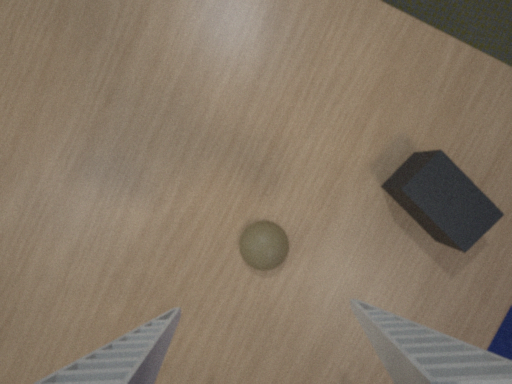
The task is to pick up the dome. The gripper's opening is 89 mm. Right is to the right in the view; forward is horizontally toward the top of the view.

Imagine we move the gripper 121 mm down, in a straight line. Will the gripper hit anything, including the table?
Yes.

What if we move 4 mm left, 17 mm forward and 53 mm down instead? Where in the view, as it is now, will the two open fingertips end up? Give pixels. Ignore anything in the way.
[192, 253] and [321, 247]

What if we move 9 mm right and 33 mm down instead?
[207, 287] and [348, 280]

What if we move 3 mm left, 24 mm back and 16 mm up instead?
[167, 374] and [352, 365]

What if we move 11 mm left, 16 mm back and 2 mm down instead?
[160, 338] and [327, 330]

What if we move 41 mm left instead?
[103, 311] and [272, 303]

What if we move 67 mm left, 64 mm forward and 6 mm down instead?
[53, 189] and [222, 181]

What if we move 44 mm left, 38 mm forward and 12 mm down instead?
[105, 236] and [266, 228]

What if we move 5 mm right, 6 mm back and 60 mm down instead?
[207, 281] and [331, 276]
